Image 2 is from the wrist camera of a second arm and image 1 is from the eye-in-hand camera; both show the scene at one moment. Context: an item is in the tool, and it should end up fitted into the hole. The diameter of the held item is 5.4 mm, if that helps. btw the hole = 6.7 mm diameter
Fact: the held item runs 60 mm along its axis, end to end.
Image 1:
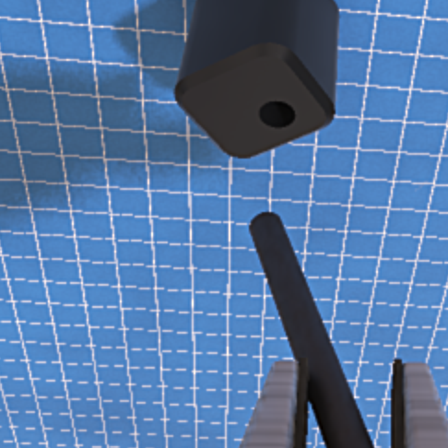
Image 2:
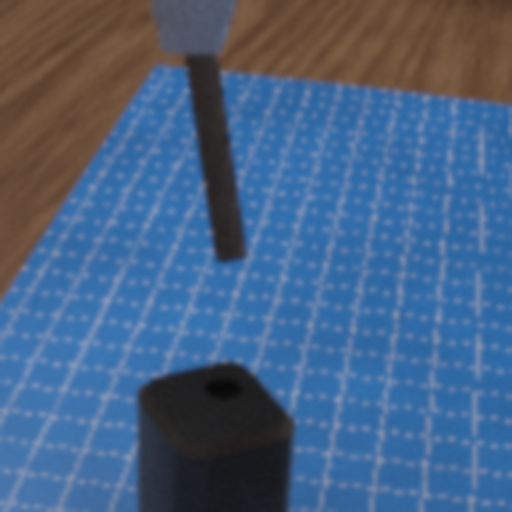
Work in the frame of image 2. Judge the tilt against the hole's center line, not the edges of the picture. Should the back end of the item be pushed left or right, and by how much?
Right, 11.3°

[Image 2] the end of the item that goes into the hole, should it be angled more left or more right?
left

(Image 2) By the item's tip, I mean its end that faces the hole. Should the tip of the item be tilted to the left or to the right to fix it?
The tip should be tilted to the left.

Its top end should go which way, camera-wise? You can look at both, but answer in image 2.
Toward the camera.

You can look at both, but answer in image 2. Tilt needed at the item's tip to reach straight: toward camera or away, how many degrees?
Away, 19.0°

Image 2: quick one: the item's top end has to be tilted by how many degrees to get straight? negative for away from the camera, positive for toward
+19.0°
